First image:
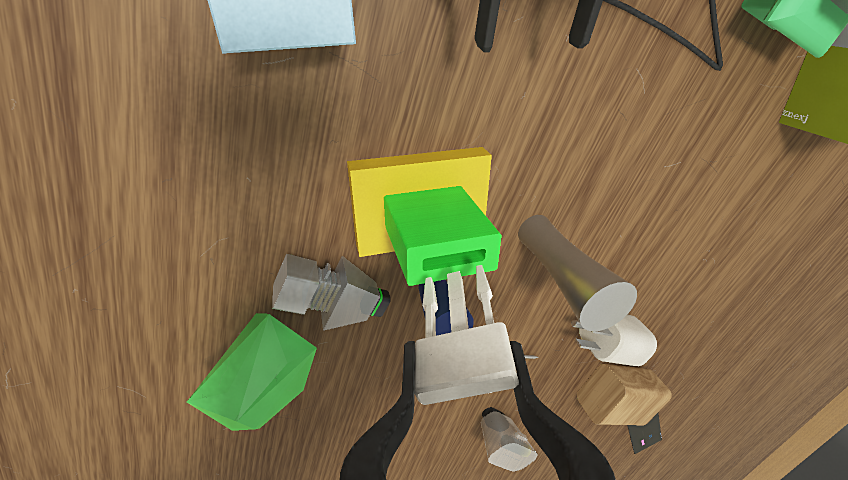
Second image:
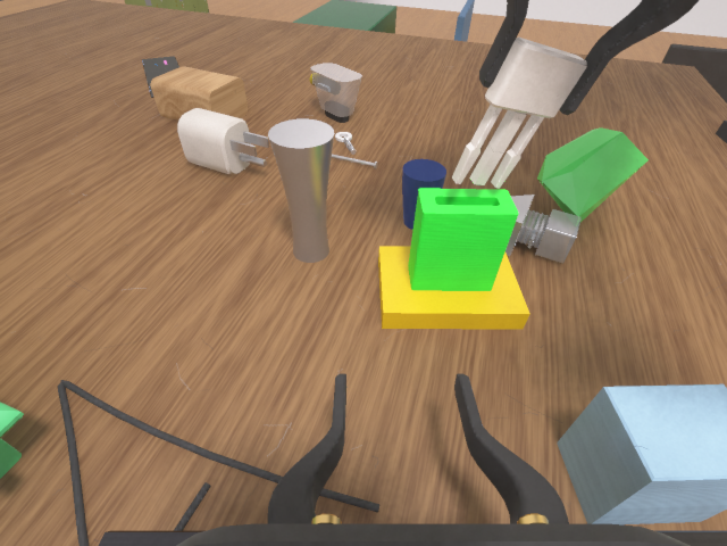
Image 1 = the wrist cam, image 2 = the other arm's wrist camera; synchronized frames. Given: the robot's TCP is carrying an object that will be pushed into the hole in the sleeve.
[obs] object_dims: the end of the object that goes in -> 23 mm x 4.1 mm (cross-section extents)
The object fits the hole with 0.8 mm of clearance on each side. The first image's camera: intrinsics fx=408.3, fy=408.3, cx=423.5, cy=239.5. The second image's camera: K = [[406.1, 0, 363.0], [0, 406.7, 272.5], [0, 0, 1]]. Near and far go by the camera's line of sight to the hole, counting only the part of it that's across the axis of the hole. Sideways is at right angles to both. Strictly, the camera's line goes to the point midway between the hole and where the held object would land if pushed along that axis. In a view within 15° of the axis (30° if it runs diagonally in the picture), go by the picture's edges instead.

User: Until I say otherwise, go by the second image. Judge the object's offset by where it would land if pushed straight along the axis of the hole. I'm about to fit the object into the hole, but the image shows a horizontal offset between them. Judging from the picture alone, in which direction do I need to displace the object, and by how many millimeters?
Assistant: Left, 2 mm.

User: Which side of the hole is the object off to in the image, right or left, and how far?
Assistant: Right, 2 mm

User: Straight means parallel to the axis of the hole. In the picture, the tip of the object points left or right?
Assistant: left

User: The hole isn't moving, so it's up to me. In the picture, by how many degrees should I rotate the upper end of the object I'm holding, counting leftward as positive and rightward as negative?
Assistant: 15.2°

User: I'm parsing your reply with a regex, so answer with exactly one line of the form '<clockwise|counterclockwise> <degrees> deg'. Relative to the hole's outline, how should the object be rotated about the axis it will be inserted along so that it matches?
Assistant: clockwise 17.0 deg

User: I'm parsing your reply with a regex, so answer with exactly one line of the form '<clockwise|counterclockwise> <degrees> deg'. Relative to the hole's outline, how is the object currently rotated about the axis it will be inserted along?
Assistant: counterclockwise 17.0 deg

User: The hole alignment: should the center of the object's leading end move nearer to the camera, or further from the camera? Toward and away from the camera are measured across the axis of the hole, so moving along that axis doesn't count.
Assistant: nearer

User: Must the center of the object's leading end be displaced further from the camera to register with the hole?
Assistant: no

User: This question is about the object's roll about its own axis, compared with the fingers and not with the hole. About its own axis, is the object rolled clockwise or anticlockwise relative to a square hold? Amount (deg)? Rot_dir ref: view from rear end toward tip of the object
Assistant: anticlockwise, 17.0°
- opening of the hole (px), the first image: x=454, y=259
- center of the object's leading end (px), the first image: x=454, y=275
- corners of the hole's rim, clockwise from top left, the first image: x=422, y=258, x=486, y=248, x=484, y=260, x=422, y=271
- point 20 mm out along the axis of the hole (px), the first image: x=474, y=294
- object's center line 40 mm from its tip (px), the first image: x=463, y=367
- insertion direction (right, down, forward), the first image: [-0.27, -0.53, 0.80]
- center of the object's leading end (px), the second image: x=476, y=182
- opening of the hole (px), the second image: x=467, y=200
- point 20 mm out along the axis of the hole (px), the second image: x=478, y=152
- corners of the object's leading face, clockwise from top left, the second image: x=451, y=177, x=494, y=181, x=500, y=188, x=456, y=183
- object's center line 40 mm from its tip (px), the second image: x=538, y=75
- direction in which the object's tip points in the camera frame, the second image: [-0.30, 0.68, 0.67]
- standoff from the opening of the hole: 7 mm
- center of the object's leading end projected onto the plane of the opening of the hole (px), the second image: x=472, y=198
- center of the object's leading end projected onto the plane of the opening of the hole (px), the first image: x=448, y=264

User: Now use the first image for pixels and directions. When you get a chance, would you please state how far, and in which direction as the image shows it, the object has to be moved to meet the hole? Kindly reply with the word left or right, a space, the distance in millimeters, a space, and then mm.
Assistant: right 3 mm
